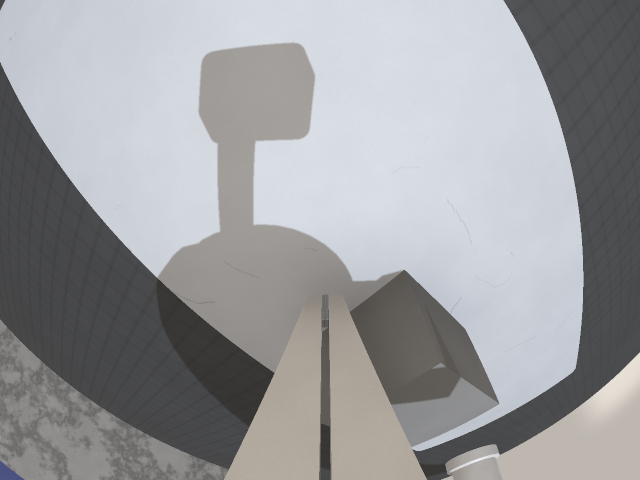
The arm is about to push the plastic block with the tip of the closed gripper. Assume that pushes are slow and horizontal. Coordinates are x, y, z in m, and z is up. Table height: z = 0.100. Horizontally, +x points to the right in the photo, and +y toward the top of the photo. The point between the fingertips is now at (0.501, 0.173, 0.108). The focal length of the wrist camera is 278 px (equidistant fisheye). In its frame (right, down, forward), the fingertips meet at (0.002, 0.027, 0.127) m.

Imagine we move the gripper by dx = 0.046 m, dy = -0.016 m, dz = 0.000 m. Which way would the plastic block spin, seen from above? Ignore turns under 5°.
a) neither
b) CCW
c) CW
c

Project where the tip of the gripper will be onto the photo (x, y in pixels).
(413, 320)
